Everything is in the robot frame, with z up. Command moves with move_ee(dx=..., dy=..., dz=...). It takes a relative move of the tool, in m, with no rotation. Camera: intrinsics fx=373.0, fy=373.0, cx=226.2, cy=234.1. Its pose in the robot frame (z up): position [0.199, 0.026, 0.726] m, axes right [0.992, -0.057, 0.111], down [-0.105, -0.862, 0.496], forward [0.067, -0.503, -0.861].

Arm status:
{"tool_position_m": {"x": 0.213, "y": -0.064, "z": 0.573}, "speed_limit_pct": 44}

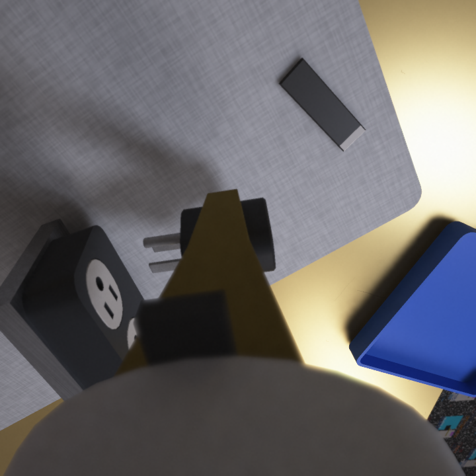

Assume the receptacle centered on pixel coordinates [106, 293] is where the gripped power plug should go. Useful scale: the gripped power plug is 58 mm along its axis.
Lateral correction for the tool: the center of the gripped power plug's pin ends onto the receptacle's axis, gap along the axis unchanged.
move_ee(dx=0.002, dy=-0.006, dz=0.013)
